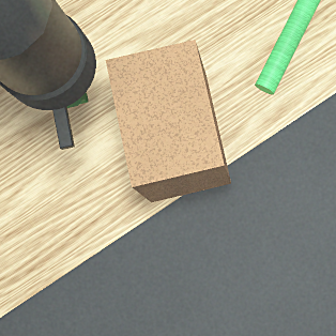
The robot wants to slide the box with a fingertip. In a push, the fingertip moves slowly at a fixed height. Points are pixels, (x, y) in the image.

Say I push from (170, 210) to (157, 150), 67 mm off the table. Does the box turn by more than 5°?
Yes
